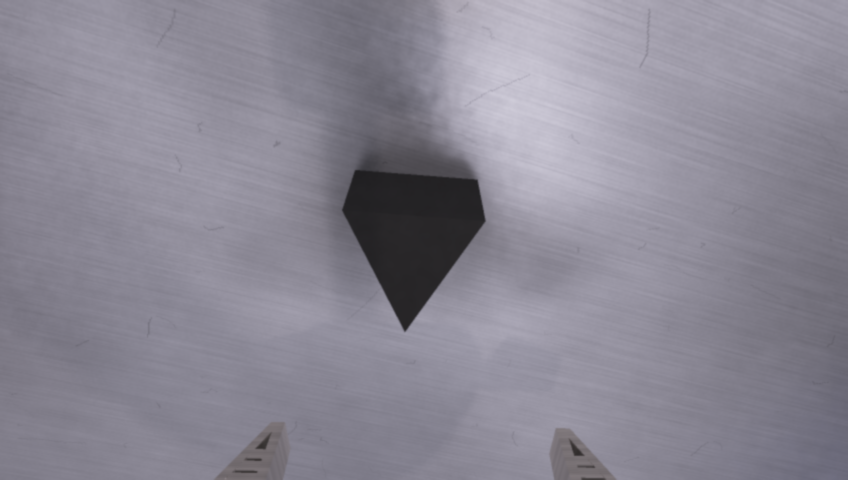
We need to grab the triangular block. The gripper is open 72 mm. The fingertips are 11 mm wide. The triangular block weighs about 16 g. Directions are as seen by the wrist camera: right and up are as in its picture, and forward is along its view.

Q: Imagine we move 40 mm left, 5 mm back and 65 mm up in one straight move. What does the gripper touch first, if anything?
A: The triangular block
